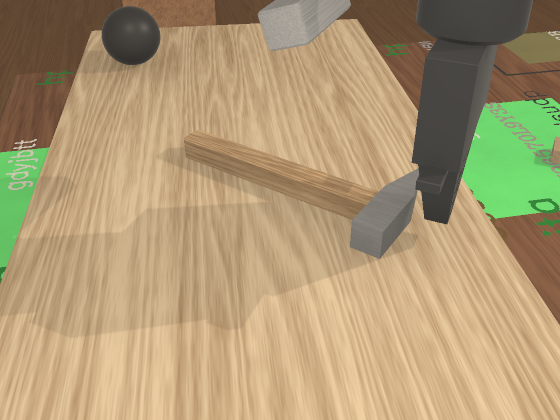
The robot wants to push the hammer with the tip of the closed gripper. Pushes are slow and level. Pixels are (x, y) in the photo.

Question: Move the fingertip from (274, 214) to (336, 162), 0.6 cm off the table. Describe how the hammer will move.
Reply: It slides, and turns clockwise by about 50° (seen from above).
